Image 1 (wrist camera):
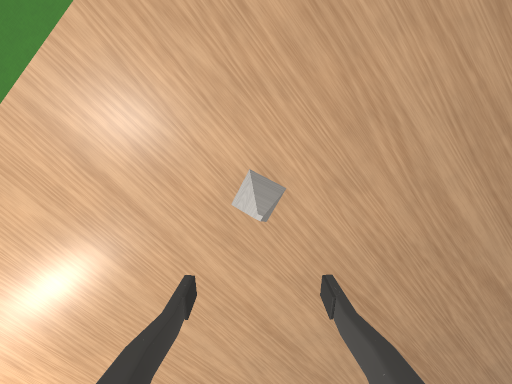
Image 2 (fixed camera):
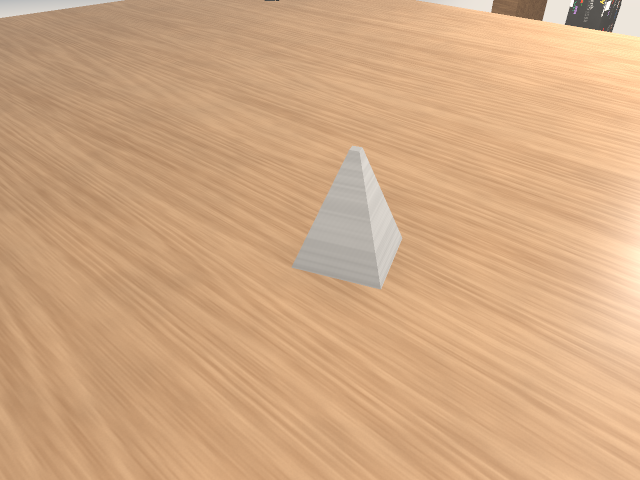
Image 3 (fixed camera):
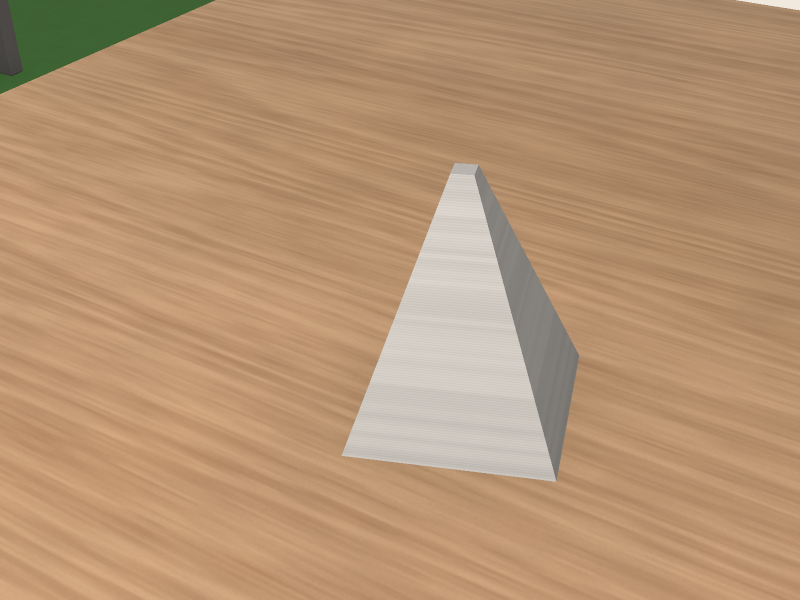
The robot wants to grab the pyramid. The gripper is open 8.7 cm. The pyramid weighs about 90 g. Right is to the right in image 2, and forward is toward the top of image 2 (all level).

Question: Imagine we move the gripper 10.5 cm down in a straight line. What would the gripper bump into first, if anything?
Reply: Nothing
